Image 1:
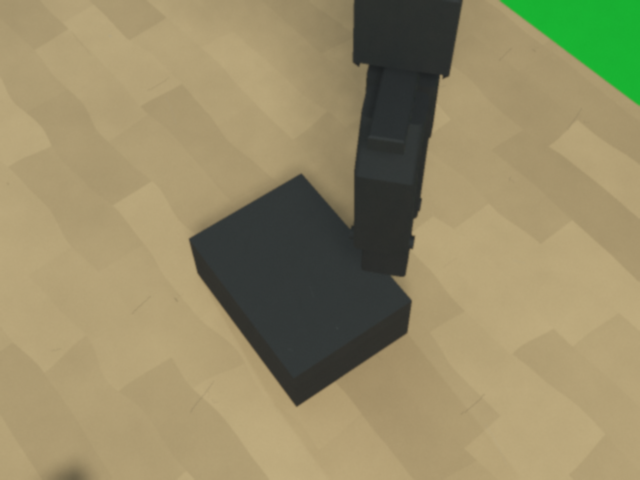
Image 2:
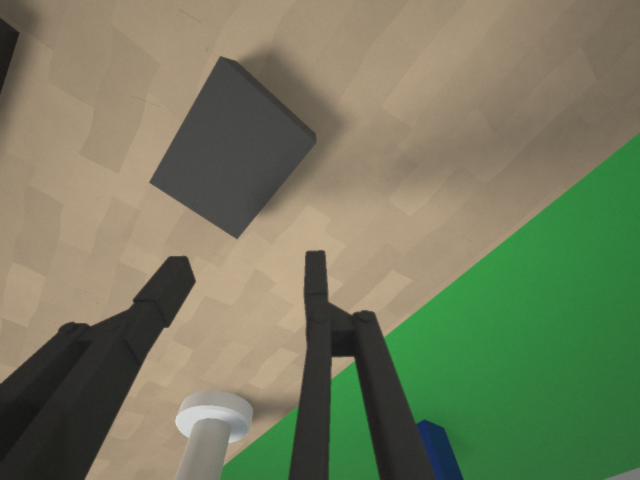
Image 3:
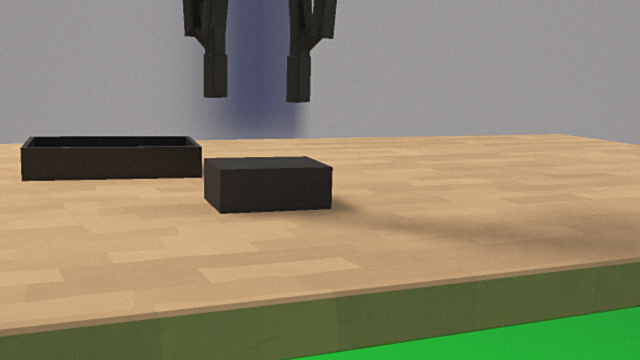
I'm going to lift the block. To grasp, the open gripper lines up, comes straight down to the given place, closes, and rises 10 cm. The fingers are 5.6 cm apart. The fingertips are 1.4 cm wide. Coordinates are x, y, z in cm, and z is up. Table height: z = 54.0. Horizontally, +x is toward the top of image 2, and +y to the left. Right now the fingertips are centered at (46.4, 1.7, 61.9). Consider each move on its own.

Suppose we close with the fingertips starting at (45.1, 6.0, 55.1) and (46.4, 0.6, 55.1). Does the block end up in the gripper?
No

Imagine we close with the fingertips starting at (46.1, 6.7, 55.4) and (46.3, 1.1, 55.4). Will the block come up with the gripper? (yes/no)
no

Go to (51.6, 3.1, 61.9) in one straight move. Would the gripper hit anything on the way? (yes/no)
no

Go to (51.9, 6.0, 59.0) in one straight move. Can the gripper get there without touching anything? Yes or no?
Yes
